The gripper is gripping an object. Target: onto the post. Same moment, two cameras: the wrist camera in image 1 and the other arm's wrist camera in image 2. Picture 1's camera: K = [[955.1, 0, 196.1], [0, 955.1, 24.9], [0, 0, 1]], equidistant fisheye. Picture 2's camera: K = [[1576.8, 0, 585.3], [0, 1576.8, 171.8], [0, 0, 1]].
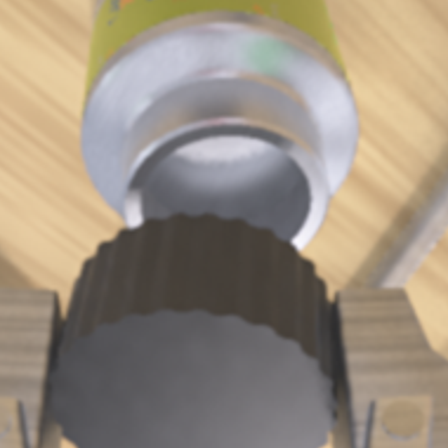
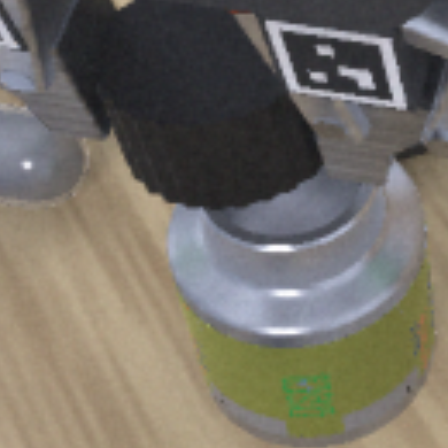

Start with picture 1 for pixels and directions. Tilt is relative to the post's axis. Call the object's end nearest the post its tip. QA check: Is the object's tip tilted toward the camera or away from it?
The tip is tilted 3.8° away from the camera.
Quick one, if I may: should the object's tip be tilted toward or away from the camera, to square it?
Toward
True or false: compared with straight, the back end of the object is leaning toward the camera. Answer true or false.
true
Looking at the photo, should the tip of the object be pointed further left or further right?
It should be pointed further left.
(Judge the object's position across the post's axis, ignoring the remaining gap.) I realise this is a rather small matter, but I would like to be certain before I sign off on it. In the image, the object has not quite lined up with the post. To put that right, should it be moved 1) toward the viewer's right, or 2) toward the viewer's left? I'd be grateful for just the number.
1
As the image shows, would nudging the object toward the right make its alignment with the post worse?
No
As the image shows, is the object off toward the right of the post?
No
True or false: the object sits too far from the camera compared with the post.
True
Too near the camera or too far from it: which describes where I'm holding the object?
Too far from it.
